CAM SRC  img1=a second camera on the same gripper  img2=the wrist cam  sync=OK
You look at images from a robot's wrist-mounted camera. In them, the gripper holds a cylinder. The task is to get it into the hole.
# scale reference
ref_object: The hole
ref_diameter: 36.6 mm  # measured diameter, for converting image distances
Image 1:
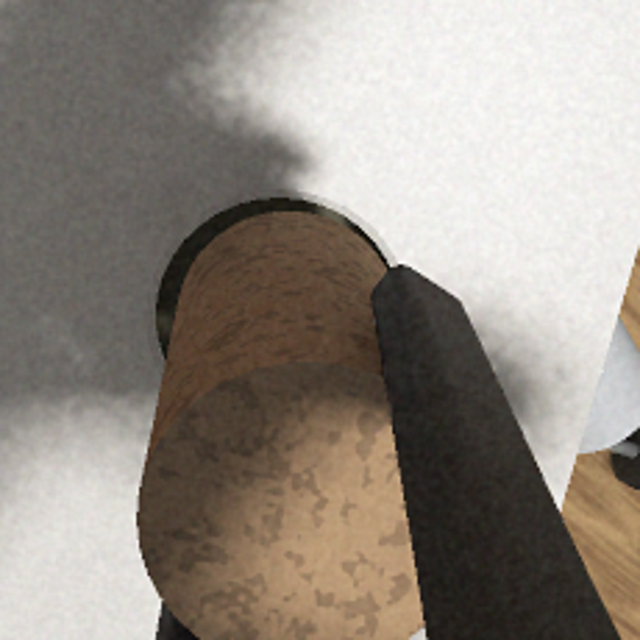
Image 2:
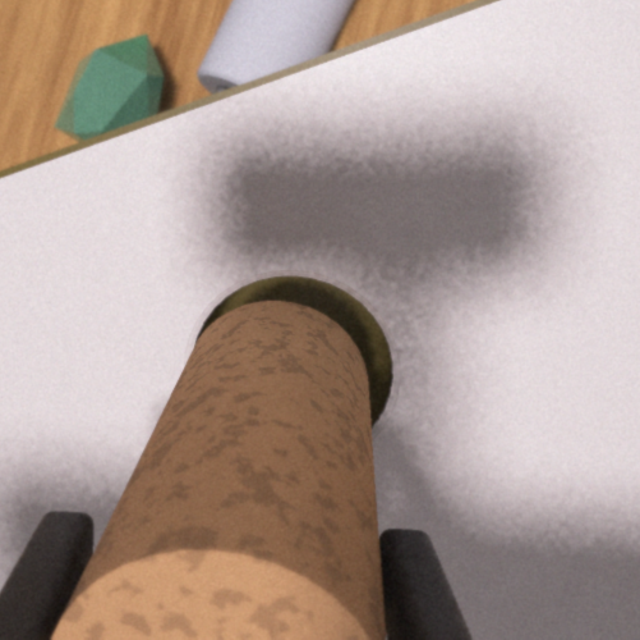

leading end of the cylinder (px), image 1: (287, 320)
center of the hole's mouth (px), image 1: (278, 320)
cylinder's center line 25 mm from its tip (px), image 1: (292, 376)
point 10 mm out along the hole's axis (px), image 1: (280, 341)
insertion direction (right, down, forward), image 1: [-0.02, -0.33, 0.94]
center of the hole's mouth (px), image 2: (290, 374)
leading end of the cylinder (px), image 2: (276, 388)
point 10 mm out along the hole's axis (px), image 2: (287, 398)
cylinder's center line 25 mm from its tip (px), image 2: (261, 461)
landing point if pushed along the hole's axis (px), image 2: (278, 374)
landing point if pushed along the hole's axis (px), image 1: (286, 308)
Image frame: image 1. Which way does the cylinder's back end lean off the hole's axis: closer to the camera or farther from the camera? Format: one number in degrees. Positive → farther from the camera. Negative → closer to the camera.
0
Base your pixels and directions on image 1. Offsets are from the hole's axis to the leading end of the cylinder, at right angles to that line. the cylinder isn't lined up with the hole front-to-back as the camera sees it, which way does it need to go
back, away from the camera
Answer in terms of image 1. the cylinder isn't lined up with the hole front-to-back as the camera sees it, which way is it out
forward, toward the camera
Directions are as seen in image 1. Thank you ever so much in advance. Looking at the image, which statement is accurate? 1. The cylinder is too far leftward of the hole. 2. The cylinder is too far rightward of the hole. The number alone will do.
2
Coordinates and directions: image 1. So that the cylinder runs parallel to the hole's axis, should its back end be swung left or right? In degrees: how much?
0°
